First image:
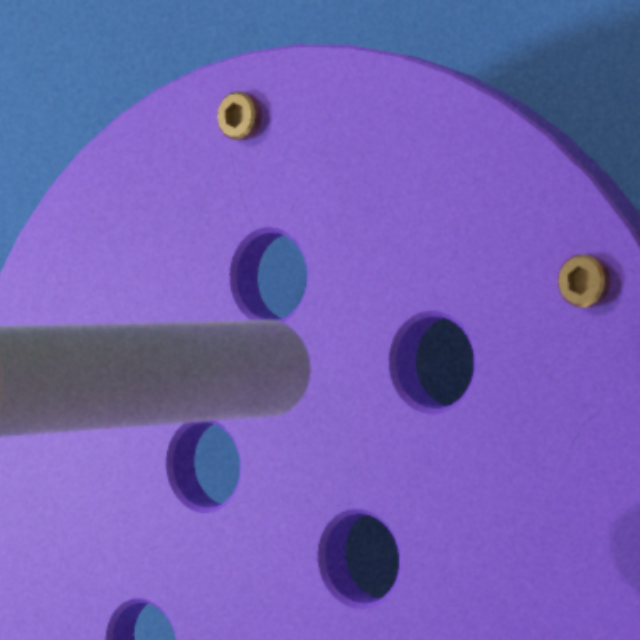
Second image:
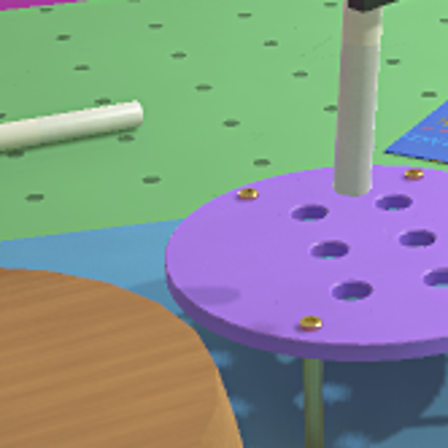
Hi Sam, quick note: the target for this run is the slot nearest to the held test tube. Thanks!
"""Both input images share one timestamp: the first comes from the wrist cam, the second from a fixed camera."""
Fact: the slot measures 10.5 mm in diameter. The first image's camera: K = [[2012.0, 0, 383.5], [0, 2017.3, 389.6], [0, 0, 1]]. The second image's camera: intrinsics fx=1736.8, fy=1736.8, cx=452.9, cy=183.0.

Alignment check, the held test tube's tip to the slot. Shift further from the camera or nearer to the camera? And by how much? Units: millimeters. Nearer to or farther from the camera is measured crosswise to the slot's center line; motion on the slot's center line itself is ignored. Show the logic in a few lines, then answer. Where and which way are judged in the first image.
The first image: tip at (278, 367), slot at (431, 362)
The second image: tip at (351, 190), slot at (350, 290)
Let g be the gap along the axis, d the offset away from the first image's camera, and s the offset downward in the first image
s ≈ 0.0 mm
In the first image it looks 15.7 mm out along the axis: 0.53 g + 0.85 d = 15.7
In the second image it looks 25.5 mm out along the axis: 0.89 g + 0.29 d + 0.36 s = 25.5
Solving: g = 28.4 mm, d = 0.8 mm
Final answer: nearer, 0.8 mm

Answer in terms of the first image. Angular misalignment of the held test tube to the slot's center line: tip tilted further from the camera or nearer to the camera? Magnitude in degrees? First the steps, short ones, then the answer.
If it were straight, the held test tube would be seen about 36° from end-on
It's seen about 43° from end-on
Its back end leans 43 - 36 = 7° further from the camera, so its tip points nearer to the camera
Final answer: nearer, 7 deg
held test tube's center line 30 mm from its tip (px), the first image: (53, 378)
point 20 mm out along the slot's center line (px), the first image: (332, 366)
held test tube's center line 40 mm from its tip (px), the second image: (361, 39)
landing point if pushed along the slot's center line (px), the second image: (353, 289)
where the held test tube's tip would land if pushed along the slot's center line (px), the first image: (425, 362)

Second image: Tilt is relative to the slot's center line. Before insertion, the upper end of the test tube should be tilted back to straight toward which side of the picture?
Left
